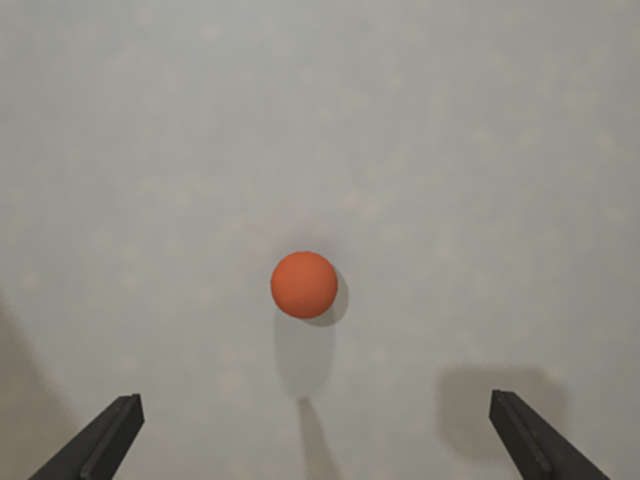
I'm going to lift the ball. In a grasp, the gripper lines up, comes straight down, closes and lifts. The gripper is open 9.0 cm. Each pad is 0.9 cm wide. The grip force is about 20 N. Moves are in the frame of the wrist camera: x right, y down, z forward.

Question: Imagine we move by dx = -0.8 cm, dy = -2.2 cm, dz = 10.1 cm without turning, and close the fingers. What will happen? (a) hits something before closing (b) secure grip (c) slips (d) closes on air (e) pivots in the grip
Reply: b

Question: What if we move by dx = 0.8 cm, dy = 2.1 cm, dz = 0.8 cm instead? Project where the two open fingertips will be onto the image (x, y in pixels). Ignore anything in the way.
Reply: (183, 469) and (503, 465)

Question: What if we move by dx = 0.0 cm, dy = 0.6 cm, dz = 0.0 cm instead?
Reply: (143, 428) and (489, 424)

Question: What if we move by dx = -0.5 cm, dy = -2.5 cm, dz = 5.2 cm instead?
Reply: (188, 286) and (420, 283)
